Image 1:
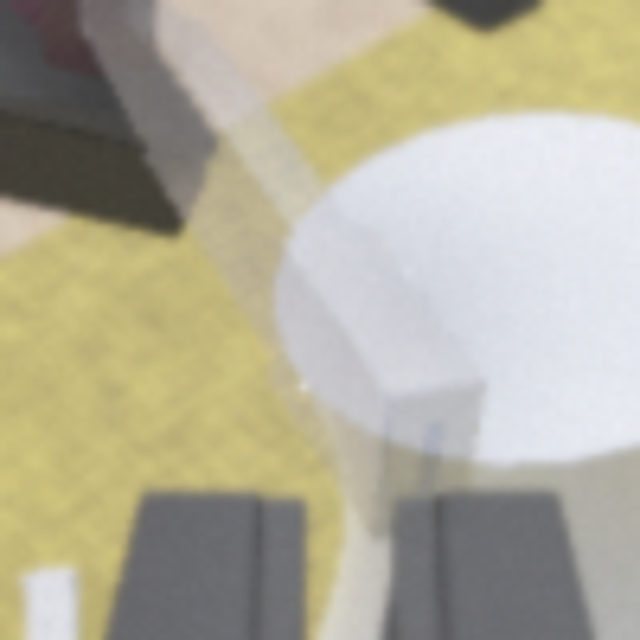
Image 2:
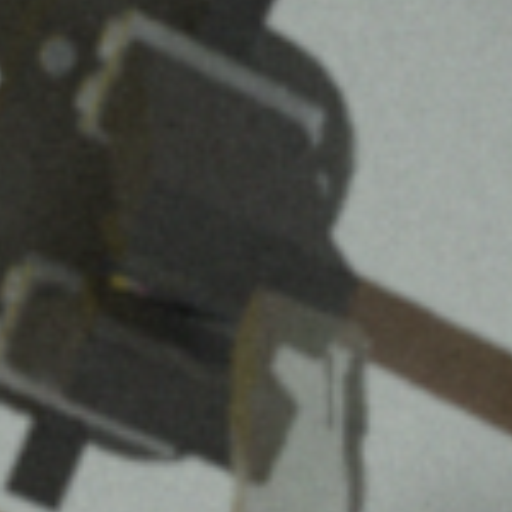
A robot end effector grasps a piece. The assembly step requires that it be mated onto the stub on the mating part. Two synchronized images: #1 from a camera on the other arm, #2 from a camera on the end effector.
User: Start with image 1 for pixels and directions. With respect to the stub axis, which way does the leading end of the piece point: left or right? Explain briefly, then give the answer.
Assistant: Leading end at (429, 463)
50 mm back along its center line: (155, 65)
If it were straight, that would be at (497, 64)
The difference has a component of 332.7 px left
At about 13.26 px/mm, that's 332.7 / 13.26 = 25.1 mm
Its back end leans asin(25.1 / 50) = 30° that way, so its leading end points right
So: right
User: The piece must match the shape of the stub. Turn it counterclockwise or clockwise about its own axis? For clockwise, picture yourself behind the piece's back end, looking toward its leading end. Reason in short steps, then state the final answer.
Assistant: Across its leading end, its midline runs from (381, 473) to (477, 454)
Matched to the stub, that would run from (380, 476) to (478, 450)
So it's rolled about 5° counterclockwise
So: clockwise
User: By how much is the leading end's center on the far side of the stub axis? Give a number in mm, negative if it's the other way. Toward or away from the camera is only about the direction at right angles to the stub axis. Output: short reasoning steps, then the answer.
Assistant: Leading end at (429, 463), stub at (398, 602)
Gap along the axis ≈ 3.4 mm
Pushed straight on, it lands at (423, 498)
Its miss has a component of 106.4 px to the near side
Scale that way ≈ 12.7 px/mm
Offset = 106.4 / 12.7 = 8.4 mm
So: -8.4
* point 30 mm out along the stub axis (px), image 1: (446, 327)
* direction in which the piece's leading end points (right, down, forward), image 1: [0.39, 0.67, -0.63]
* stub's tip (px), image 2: (210, 309)
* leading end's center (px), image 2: (299, 333)
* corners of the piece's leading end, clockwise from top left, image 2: (257, 284), (365, 325), (339, 380), (233, 341)
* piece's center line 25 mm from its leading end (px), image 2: (299, 484)
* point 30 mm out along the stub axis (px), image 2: (266, 316)
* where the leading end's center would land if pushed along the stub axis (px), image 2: (292, 332)
